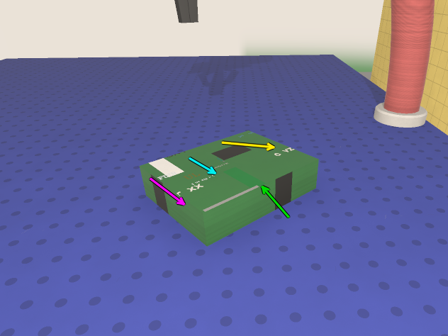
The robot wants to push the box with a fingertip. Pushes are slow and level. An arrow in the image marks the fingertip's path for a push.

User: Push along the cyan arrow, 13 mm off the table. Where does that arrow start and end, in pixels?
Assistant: From (189, 158) to (214, 173)

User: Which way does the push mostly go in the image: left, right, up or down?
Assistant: right

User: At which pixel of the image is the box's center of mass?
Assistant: (231, 177)

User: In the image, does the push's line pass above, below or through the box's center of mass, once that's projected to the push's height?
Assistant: Through it

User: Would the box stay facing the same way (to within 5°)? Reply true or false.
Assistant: true
